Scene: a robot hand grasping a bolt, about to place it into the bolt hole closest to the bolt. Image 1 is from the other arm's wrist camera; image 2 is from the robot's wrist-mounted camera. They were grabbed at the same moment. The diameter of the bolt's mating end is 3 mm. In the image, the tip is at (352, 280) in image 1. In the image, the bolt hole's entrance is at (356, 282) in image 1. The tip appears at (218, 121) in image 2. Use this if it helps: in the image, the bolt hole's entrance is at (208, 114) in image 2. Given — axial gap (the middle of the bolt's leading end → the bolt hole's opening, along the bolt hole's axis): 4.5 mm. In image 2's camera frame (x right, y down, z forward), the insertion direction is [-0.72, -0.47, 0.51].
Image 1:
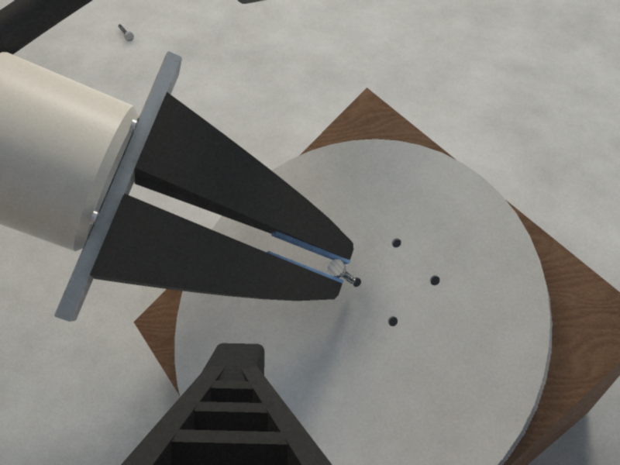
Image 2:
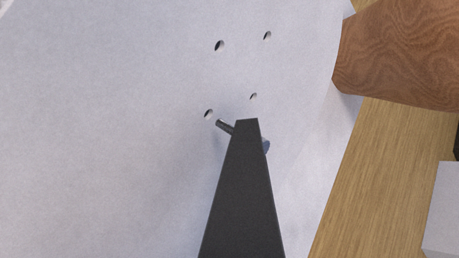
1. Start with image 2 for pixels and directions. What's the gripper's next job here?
It's lined up and straight, so guide it straight in.
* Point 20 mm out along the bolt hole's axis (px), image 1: (339, 269)
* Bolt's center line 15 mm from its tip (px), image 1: (339, 270)
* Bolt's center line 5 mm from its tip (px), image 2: (228, 128)
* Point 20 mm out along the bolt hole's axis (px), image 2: (253, 143)
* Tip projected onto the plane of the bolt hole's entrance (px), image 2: (208, 115)
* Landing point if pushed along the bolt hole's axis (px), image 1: (355, 283)
